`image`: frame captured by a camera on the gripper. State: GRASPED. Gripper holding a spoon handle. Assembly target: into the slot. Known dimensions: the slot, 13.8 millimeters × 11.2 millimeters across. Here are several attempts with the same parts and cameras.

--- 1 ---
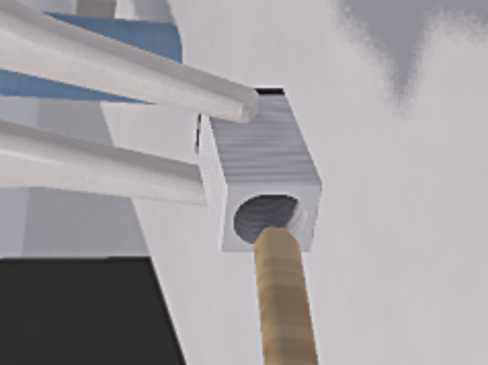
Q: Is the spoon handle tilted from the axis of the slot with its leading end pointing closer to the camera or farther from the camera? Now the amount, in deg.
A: 2.0° farther
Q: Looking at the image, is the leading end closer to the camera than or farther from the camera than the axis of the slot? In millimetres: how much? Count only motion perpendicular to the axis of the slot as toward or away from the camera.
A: 2.8 mm closer
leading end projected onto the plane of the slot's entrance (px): [266, 208]
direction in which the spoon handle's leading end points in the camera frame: [-0.03, -0.61, 0.79]

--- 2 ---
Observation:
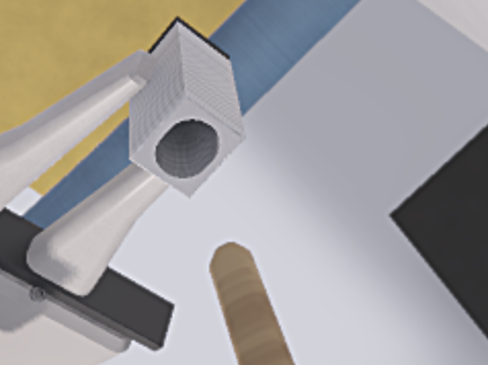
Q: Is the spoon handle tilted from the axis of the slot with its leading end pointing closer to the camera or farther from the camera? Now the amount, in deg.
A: 3.2° farther
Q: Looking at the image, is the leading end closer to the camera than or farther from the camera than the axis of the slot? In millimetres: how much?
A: 5.5 mm farther
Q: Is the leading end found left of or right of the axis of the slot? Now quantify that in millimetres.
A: 5.0 mm right
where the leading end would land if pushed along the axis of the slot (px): [215, 170]
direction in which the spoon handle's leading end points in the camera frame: [-0.19, -0.55, 0.81]

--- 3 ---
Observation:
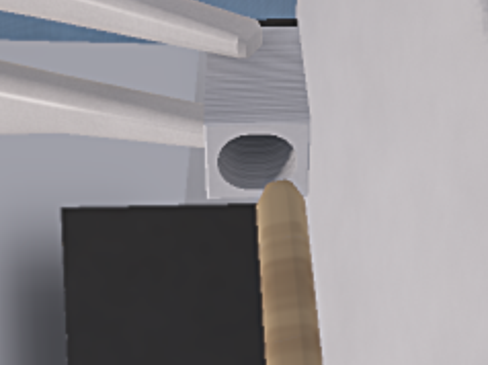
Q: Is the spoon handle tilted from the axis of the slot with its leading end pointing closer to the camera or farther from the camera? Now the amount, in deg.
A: 9.7° closer
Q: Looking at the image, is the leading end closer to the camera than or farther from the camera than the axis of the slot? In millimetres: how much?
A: 1.3 mm farther
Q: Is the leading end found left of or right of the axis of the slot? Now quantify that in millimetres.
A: 3.5 mm right
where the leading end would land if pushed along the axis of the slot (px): [278, 167]
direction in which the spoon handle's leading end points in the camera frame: [-0.03, -0.77, 0.63]

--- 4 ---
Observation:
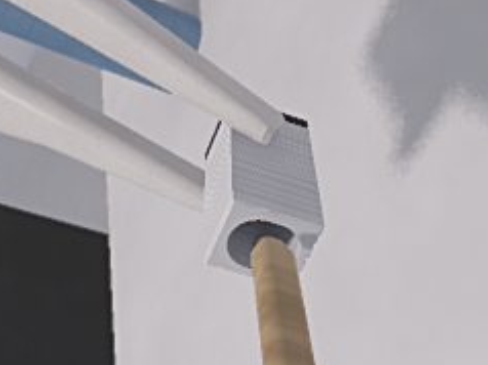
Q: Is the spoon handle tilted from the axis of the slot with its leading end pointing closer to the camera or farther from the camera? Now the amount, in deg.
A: 3.9° farther
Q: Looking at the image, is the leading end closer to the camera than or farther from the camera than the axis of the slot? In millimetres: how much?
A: 3.1 mm closer
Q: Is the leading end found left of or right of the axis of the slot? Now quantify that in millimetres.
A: 1.4 mm right
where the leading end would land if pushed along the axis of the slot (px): [270, 232]
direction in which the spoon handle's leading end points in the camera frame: [-0.04, -0.57, 0.82]
